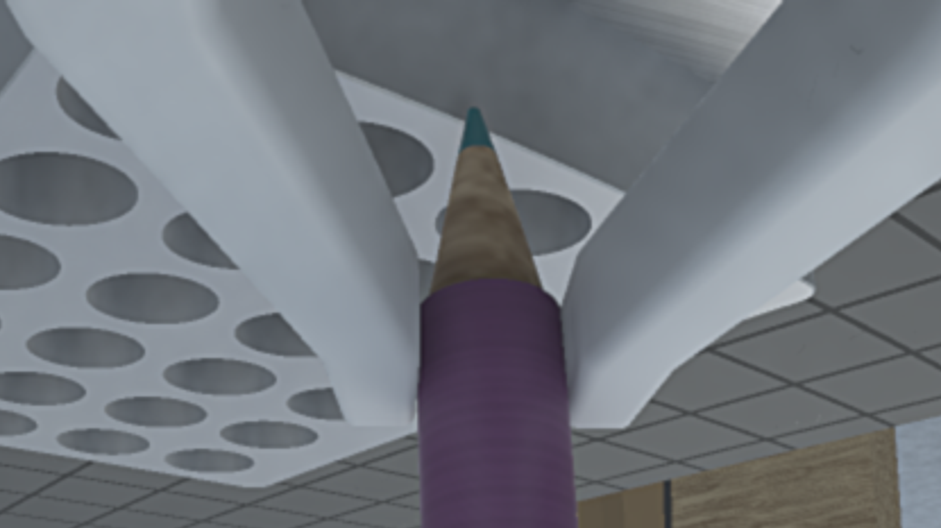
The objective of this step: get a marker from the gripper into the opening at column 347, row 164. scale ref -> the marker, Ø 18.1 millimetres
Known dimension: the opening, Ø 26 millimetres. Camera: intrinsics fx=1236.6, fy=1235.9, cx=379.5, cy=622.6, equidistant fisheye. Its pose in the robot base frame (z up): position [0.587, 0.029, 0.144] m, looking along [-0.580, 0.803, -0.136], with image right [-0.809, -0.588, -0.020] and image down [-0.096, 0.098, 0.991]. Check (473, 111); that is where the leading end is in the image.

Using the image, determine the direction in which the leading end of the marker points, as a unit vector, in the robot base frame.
[-0.05, 0.13, -0.99]
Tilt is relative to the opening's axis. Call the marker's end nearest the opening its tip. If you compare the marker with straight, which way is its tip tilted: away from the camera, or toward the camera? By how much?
Away from the camera, 8 degrees
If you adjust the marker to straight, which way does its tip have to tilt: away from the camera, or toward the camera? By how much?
Toward the camera, 8 degrees
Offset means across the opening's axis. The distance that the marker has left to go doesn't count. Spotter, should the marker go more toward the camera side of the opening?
No
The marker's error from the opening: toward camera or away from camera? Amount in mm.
Toward camera, 18.6 mm.
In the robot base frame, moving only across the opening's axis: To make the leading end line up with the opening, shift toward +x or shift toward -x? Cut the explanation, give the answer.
+x
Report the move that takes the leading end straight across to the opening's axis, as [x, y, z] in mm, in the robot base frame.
[3.1, 25.5, 0.0]
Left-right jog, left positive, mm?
17.8 mm
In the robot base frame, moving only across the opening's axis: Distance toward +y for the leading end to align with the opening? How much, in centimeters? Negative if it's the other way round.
2.55
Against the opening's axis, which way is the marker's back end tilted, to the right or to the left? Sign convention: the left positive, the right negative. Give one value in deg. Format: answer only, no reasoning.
-2
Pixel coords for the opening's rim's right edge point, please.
(434, 165)
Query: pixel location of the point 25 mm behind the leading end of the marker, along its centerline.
(484, 262)
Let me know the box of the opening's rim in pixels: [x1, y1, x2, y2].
[261, 120, 434, 203]
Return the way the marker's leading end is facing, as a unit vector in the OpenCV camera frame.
[-0.02, -0.96, 0.27]
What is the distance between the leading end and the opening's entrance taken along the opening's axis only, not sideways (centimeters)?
0.15
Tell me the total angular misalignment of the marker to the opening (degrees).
8
